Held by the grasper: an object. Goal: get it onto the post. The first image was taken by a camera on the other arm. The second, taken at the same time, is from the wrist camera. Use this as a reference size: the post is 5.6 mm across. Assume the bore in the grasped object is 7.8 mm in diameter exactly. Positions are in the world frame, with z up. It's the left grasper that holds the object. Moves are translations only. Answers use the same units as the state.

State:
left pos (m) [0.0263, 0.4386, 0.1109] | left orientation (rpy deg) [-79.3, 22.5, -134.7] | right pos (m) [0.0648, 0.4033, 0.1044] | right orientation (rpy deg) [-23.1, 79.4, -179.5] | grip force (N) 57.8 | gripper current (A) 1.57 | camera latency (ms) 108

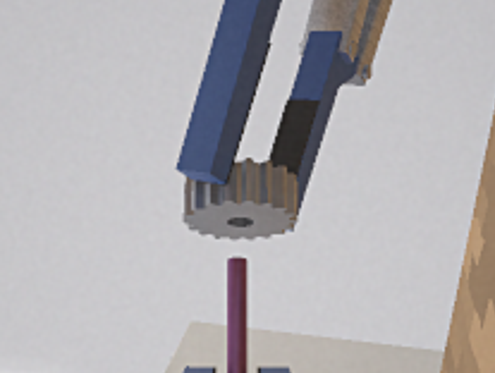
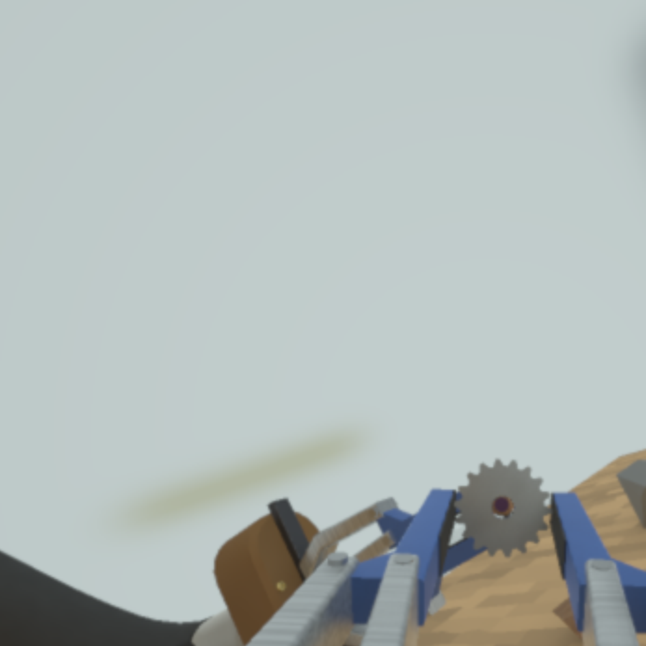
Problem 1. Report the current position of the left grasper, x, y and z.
[0.0263, 0.4386, 0.1109]
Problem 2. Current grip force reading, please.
57.8 N
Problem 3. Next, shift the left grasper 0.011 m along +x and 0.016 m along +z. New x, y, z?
[0.0373, 0.4386, 0.1269]
